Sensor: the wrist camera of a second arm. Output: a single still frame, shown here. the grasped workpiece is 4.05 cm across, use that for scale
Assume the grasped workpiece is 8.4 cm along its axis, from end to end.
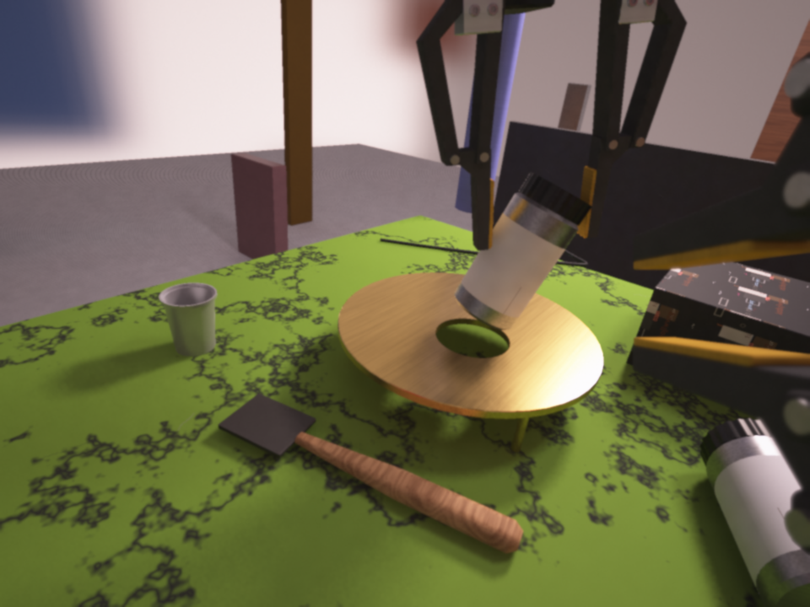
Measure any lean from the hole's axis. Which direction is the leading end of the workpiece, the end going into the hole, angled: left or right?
left
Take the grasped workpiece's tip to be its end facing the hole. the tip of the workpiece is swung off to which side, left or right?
left
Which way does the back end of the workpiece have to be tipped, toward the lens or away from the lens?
Toward the lens
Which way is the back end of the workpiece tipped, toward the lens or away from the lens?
Away from the lens
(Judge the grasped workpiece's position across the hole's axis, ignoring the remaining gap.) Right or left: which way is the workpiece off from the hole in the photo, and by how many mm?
Right, 2.4 mm
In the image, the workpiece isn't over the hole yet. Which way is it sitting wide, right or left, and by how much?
Right, 2.4 mm
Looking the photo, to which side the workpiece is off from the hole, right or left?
Right
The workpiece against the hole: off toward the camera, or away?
away
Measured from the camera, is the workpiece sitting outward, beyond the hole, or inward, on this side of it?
Outward
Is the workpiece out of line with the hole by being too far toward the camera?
No
